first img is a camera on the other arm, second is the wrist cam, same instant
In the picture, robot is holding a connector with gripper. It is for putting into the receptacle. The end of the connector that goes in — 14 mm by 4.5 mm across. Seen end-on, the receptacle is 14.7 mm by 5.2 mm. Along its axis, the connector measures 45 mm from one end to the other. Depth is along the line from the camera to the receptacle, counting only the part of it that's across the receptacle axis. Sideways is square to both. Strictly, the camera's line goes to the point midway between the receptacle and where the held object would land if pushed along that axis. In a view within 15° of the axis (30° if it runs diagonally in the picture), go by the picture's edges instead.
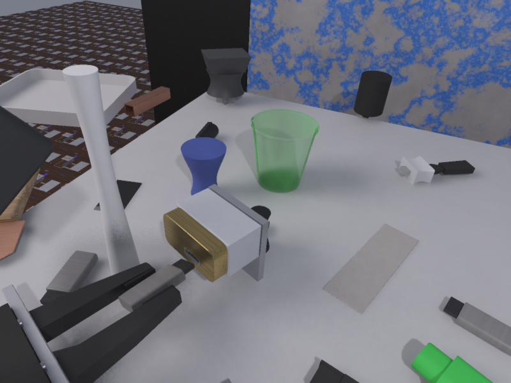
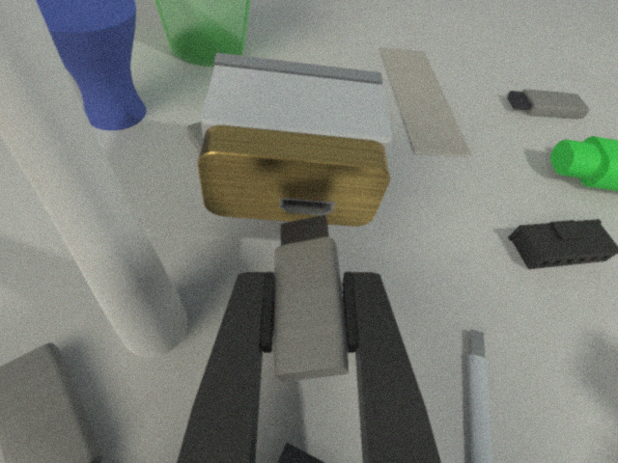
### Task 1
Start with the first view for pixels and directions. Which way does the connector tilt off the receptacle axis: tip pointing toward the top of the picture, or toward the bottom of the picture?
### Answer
up
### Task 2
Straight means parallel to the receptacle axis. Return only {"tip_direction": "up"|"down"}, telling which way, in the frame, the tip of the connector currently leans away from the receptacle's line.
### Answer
{"tip_direction": "up"}
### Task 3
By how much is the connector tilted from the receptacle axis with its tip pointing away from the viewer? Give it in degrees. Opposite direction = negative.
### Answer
1
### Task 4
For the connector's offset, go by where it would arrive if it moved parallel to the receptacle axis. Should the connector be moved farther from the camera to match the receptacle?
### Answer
No
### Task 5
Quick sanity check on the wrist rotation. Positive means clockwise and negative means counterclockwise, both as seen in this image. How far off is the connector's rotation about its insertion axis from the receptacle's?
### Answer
-23°
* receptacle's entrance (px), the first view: [192, 257]
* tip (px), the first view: [188, 263]
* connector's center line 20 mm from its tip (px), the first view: [162, 281]
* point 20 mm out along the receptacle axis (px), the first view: [164, 273]
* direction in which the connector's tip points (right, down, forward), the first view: [0.68, -0.42, 0.60]
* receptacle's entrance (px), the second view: [306, 207]
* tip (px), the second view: [304, 222]
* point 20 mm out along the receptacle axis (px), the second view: [306, 264]
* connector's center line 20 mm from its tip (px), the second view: [307, 281]
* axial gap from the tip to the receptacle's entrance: 2.7 mm
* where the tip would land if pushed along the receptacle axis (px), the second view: [304, 215]
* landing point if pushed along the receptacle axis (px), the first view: [192, 261]
